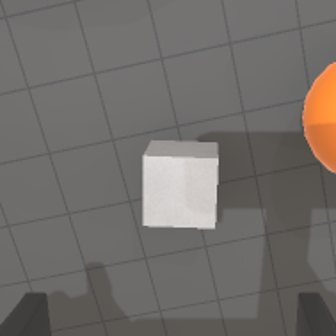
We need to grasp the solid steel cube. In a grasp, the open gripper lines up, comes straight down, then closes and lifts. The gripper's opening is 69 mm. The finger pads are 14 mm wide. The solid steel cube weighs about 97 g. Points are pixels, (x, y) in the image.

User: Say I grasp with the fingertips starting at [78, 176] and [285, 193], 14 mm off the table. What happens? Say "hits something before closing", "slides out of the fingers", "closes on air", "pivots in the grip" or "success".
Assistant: success
